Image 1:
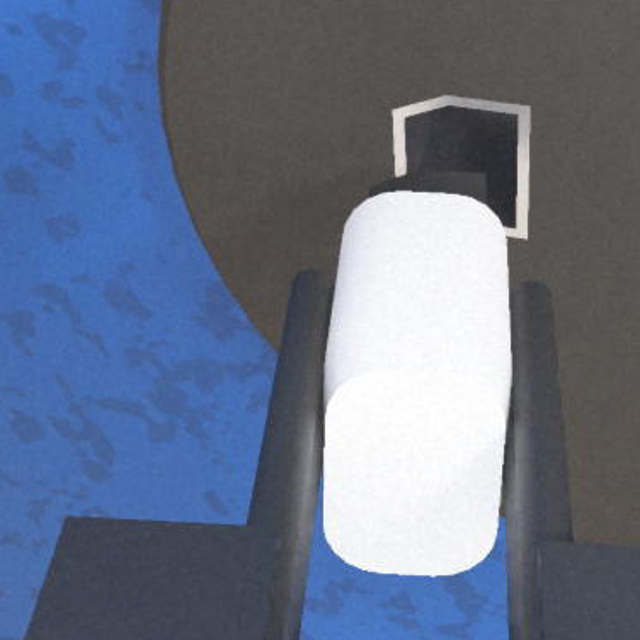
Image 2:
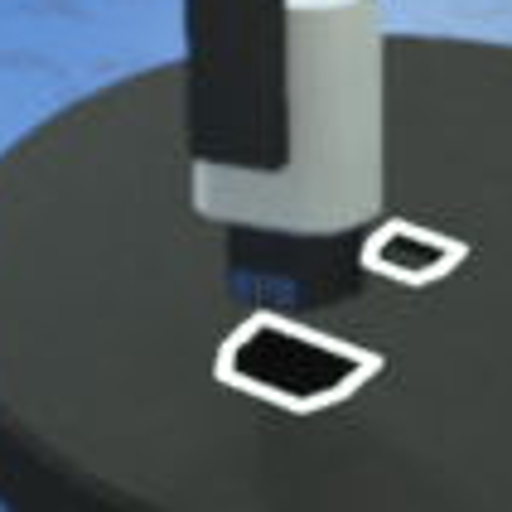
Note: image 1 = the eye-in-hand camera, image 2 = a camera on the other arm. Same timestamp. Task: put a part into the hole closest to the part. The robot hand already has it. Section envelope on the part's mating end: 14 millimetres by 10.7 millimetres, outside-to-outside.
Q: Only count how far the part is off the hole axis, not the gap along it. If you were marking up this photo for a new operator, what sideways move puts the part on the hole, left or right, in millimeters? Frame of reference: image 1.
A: Right, 1.0 mm
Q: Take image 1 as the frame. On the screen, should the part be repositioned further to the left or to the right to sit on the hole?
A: It should be repositioned further to the right.
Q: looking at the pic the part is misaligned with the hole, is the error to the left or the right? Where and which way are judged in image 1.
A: to the left
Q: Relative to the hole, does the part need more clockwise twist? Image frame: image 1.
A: No.
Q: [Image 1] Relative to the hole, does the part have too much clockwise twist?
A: Yes.
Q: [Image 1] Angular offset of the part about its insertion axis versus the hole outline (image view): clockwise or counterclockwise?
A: clockwise
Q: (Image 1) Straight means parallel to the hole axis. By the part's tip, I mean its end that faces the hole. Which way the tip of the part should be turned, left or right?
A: It should be turned to the right.
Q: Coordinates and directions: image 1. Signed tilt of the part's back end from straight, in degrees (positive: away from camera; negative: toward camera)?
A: -15°
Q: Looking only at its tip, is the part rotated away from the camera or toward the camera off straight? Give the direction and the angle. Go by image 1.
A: Away from the camera, 15°
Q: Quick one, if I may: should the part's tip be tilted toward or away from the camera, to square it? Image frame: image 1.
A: Toward
